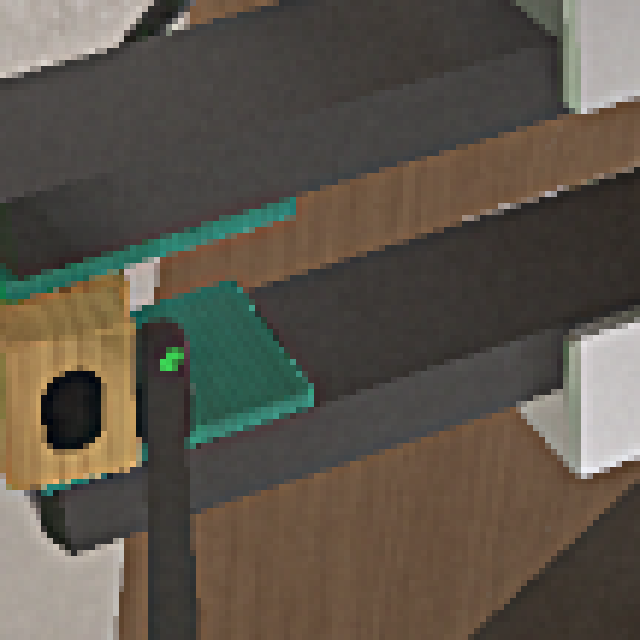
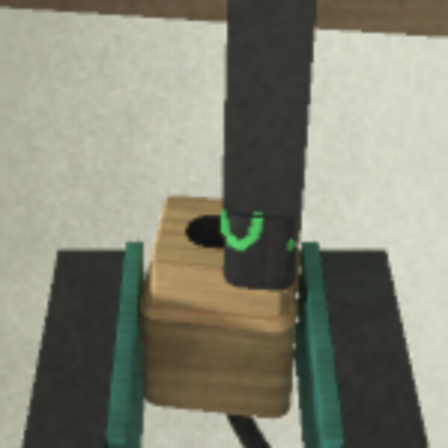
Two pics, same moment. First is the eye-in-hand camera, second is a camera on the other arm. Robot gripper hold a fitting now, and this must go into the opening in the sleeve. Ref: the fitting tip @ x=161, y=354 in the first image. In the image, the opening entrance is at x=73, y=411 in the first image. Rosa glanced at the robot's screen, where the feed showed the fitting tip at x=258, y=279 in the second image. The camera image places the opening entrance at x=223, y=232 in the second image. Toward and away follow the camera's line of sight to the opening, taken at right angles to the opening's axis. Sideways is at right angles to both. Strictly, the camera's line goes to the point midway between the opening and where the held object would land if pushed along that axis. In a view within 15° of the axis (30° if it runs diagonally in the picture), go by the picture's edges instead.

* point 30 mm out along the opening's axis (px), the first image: x=178, y=625
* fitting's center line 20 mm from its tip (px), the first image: x=167, y=493
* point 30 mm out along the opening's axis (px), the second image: x=225, y=26
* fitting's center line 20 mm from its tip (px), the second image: x=266, y=115
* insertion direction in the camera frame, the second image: [0.00, 0.89, 0.46]
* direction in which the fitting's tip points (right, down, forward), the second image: [-0.04, 0.98, 0.18]
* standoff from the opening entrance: 0.9 mm
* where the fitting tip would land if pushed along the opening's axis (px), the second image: x=258, y=285
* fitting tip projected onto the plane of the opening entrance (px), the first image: x=158, y=349

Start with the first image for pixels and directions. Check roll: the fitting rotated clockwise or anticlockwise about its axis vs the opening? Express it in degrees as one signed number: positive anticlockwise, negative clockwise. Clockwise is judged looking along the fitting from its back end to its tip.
1

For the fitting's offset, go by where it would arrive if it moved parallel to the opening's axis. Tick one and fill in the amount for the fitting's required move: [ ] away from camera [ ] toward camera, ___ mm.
Away from camera, 1.6 mm

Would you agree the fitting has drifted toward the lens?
Yes

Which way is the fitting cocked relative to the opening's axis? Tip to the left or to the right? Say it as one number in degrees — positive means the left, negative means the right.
-16

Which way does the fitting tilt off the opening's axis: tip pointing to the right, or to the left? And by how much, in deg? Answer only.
16° right
